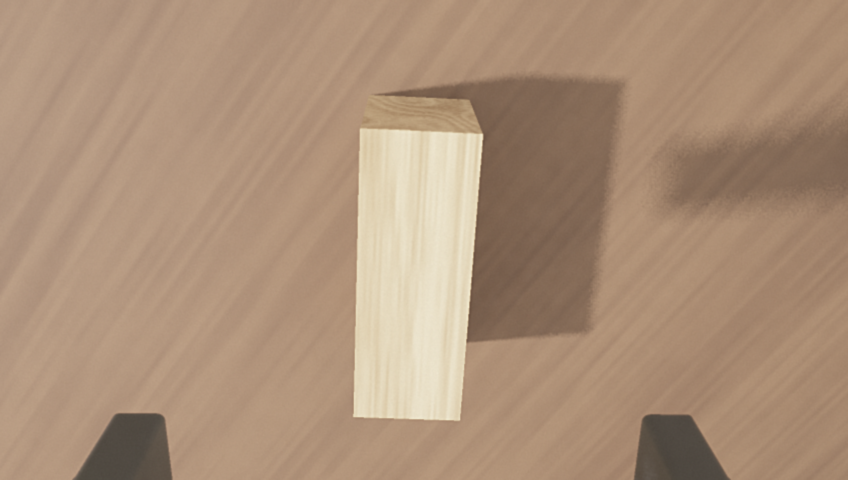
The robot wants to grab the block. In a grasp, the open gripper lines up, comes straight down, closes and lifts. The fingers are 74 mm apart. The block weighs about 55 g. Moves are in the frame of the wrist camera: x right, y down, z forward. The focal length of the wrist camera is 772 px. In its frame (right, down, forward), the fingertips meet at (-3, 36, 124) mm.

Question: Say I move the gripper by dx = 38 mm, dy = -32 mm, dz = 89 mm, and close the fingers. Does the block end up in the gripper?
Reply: No.

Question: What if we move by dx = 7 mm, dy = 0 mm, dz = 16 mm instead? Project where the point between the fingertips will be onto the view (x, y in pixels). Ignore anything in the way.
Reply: (447, 439)
